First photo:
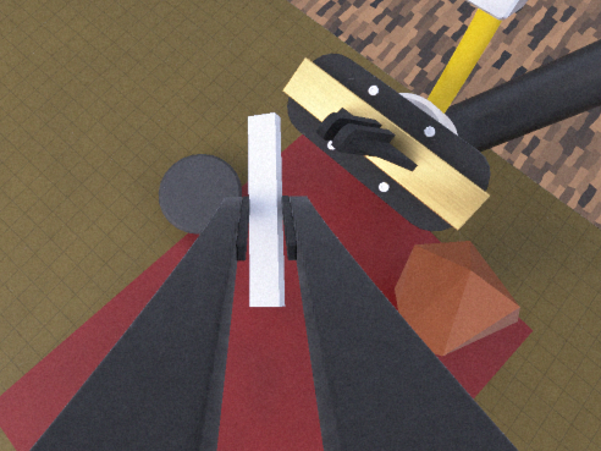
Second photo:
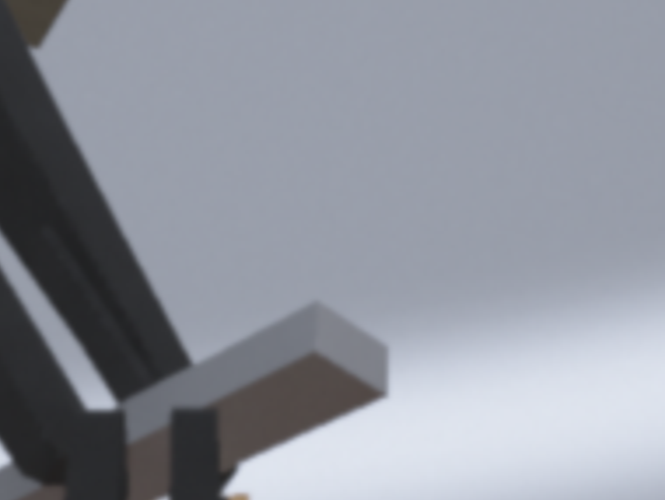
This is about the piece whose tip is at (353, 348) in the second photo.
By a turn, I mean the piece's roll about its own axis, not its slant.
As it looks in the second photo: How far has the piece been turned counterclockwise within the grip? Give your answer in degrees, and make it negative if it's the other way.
-21
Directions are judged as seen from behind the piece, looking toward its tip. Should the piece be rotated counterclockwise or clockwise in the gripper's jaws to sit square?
Clockwise
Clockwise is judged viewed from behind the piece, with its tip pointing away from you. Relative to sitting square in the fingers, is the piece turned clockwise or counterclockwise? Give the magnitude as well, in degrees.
Counterclockwise, 21 degrees
